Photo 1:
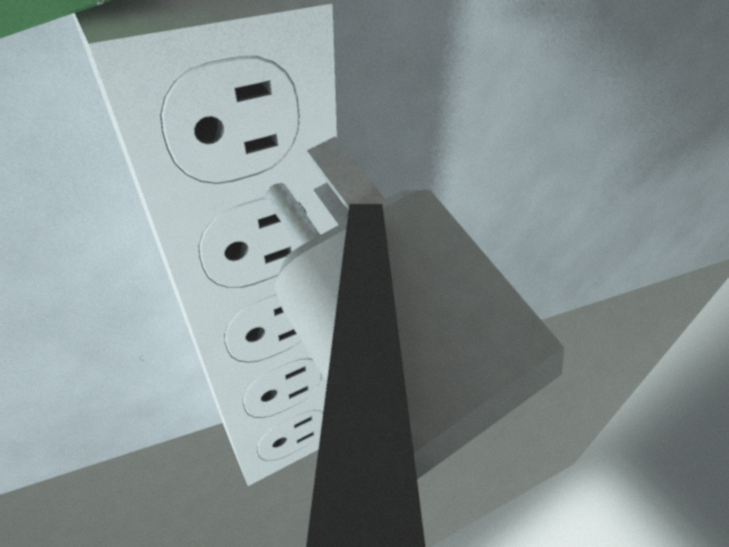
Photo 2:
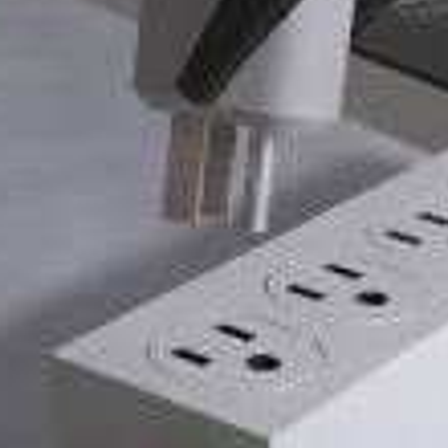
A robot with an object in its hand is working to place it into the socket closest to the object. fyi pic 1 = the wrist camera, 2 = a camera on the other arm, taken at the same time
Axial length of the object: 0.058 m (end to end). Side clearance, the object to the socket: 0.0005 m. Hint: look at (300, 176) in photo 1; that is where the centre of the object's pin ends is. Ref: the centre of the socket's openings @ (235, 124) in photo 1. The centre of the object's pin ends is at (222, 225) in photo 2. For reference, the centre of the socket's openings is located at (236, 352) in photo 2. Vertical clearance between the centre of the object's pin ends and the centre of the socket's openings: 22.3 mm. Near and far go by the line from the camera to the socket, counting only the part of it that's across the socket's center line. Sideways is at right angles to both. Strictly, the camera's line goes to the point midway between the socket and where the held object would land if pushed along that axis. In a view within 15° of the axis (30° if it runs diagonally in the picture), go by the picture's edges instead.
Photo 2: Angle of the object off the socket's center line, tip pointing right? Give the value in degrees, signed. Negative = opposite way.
-6
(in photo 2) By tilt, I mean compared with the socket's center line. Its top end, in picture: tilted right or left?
right
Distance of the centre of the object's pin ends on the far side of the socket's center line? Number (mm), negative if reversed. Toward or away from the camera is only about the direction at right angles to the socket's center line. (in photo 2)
5
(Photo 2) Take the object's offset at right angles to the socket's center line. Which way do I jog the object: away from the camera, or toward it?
toward
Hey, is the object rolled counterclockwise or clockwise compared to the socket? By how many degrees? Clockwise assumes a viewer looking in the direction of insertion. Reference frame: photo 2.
11° counterclockwise
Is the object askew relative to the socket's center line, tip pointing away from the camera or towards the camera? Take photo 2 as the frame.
towards
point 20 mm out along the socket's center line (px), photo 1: (269, 168)
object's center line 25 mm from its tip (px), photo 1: (369, 271)
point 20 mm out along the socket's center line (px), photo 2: (238, 250)
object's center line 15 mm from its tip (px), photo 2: (232, 139)
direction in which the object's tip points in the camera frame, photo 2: [-0.16, 0.96, 0.24]
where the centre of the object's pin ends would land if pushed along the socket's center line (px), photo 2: (220, 339)
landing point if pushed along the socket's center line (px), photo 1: (260, 128)
